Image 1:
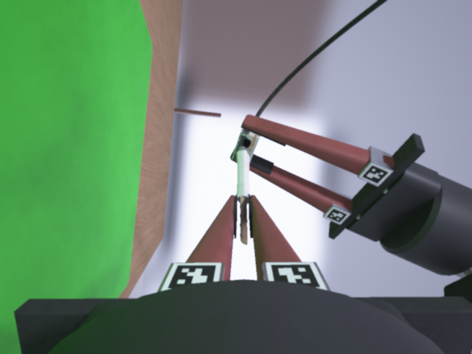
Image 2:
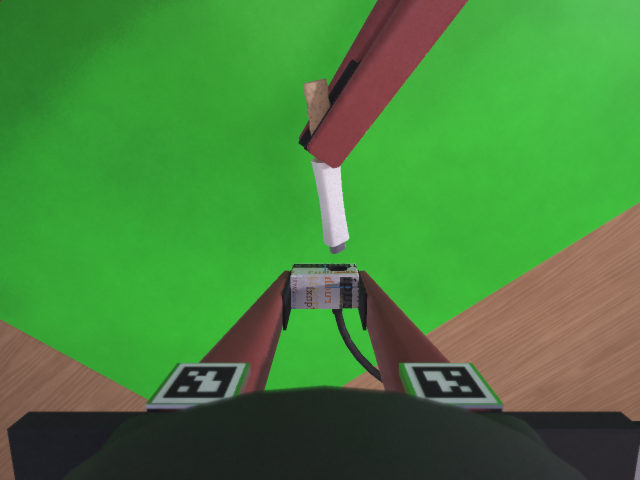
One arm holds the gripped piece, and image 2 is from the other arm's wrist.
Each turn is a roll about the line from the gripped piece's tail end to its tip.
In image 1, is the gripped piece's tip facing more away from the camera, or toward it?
away
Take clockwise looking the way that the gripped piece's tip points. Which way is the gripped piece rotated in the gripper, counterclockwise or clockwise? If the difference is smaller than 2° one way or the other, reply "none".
counterclockwise
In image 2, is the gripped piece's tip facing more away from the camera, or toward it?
away
